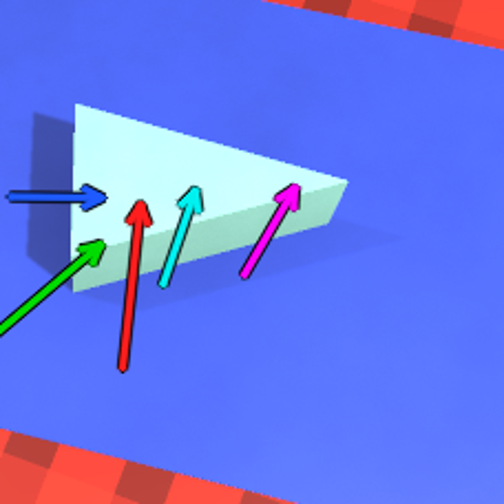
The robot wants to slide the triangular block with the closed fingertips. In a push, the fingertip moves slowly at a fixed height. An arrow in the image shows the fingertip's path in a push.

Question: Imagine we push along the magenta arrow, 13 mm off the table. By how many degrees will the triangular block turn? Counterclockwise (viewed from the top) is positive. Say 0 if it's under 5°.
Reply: 23
